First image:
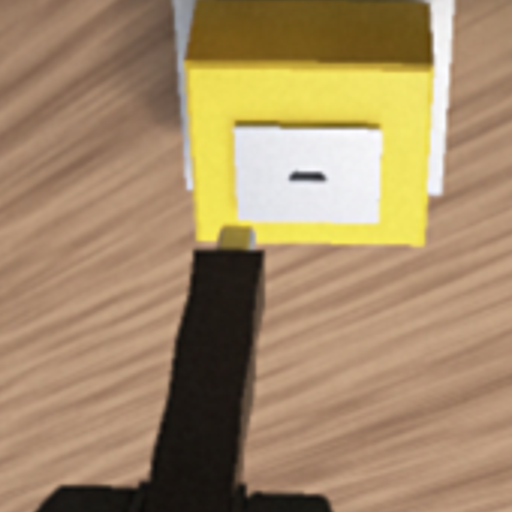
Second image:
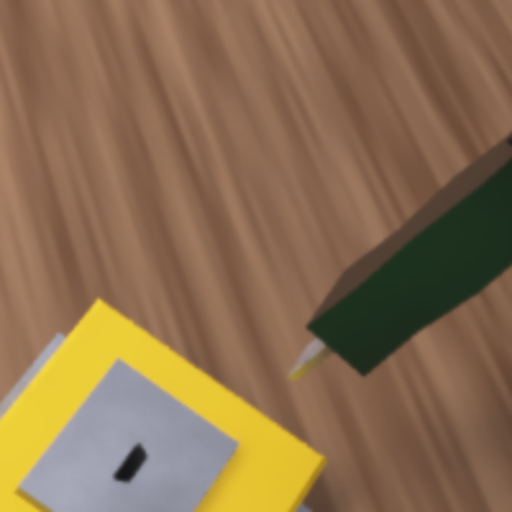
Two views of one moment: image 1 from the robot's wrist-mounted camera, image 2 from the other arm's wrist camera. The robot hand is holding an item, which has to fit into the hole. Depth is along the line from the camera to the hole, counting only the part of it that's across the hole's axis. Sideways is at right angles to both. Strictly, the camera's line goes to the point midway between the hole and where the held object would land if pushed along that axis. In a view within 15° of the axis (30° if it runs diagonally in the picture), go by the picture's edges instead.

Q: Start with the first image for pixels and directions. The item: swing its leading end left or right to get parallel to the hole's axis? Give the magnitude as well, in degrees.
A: left, 1°

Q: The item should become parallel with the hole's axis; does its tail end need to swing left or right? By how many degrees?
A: right, 1°

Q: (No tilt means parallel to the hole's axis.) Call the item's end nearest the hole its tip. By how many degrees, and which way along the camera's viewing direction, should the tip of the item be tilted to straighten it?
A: 9° toward the camera

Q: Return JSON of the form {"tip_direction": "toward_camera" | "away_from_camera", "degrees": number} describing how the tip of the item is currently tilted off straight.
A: {"tip_direction": "away_from_camera", "degrees": 9}

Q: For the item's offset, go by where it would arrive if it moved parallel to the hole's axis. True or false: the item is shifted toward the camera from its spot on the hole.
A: True

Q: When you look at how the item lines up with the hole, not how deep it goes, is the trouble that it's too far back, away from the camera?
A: No

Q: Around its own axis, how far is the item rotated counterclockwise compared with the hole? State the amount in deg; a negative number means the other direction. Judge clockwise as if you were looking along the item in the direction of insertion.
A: 0

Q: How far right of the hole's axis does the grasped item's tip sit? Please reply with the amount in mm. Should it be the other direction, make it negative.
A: -8
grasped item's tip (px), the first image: [237, 229]
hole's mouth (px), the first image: [307, 176]
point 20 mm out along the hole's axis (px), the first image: [301, 284]
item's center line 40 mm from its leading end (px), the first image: [200, 462]
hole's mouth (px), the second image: [132, 464]
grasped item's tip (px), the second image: [300, 365]
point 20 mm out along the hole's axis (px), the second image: [194, 366]
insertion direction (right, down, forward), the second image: [-0.28, 0.48, 0.83]
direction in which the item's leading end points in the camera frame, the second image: [-0.41, 0.39, 0.82]
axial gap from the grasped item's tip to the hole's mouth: 19 mm
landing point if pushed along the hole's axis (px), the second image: [232, 457]
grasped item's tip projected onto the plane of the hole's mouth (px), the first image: [248, 127]

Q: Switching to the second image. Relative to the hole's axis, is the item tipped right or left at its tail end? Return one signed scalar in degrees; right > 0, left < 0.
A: 9

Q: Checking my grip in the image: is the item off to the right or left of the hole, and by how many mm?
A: Right, 8 mm
